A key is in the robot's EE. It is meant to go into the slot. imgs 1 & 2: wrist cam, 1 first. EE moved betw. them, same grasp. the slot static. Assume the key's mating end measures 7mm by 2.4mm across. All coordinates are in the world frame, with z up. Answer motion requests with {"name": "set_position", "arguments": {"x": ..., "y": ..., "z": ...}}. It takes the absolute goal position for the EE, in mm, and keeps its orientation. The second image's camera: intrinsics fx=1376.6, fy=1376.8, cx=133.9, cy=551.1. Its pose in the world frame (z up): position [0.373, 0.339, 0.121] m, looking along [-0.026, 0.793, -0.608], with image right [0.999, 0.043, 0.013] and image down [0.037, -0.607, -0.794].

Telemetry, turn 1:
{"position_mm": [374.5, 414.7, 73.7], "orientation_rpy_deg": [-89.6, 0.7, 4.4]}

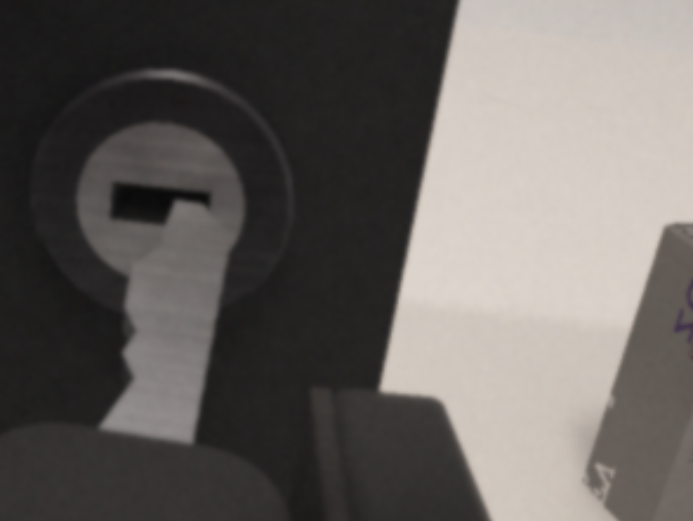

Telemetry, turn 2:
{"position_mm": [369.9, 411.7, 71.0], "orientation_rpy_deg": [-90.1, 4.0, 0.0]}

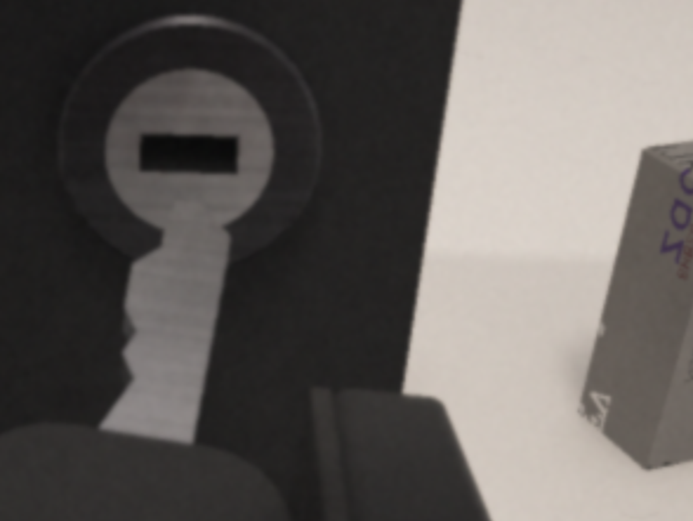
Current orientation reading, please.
[-90.1, 4.0, 0.0]

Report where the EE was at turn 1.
[374.5, 414.7, 73.7]

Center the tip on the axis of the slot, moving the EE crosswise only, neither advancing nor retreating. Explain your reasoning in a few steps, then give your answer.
Now at [369.9, 411.7, 71.0]
Move by [-0.1, 0.0, 3.0]
x: 369.9 - 0.1 = 369.8
y: 411.7 + 0.0 = 411.7
z: 71.0 + 3.0 = 74.0
Answer: {"name": "set_position", "arguments": {"x": 369.8, "y": 411.7, "z": 74.0}}
